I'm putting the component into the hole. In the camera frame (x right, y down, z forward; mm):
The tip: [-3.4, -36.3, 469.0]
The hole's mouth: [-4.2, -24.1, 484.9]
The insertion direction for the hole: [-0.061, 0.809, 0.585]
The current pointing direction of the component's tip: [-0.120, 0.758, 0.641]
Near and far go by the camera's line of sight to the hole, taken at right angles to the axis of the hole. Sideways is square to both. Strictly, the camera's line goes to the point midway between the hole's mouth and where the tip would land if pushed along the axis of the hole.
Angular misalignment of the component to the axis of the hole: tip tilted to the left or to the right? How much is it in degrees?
left, 4 deg

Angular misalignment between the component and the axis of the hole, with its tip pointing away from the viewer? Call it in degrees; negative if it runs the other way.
4

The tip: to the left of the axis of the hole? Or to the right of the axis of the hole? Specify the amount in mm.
0 mm

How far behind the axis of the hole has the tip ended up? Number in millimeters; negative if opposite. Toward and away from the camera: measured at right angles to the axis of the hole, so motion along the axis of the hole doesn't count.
-6
